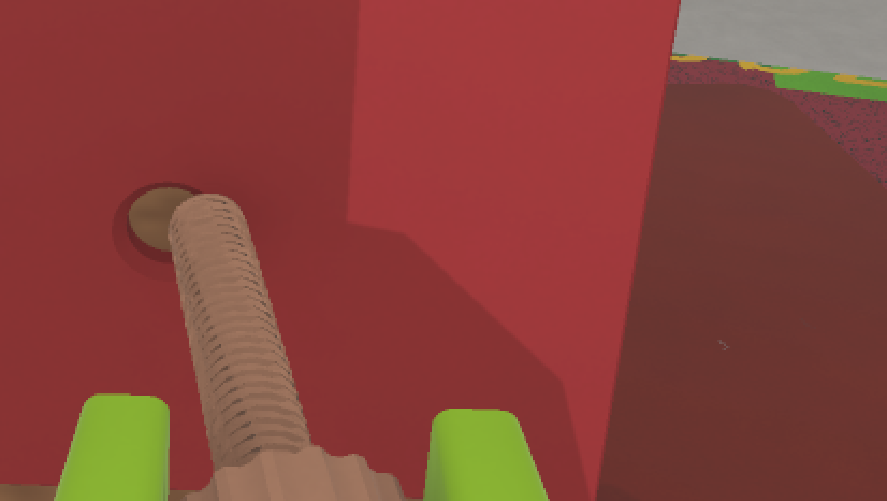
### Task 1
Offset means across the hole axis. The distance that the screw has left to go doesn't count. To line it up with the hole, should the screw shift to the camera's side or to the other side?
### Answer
the other side

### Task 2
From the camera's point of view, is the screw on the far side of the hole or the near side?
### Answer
The near side

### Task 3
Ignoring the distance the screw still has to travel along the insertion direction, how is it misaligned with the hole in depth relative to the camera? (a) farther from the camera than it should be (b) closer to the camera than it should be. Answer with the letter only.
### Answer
b

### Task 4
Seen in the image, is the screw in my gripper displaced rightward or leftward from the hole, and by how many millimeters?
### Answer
Rightward, 3.7 mm

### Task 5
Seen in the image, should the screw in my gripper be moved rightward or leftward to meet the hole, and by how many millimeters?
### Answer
Leftward, 3.7 mm

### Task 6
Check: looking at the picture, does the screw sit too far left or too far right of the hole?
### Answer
Too far right

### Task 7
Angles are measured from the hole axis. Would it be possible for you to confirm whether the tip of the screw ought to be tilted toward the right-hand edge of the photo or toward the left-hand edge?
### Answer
It ought to be tilted toward the right-hand edge.

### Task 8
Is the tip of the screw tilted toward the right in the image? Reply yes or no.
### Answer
no

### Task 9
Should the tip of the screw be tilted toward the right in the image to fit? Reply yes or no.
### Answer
yes
